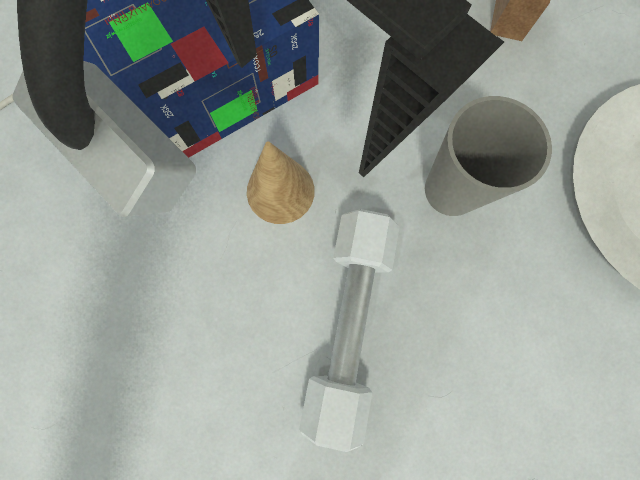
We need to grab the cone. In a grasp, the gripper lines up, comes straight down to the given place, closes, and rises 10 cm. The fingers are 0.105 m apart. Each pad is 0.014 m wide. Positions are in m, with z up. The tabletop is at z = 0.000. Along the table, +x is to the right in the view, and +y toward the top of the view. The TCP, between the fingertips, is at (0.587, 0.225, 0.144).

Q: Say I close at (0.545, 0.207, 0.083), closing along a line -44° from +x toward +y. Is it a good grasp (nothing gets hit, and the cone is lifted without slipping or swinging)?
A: No
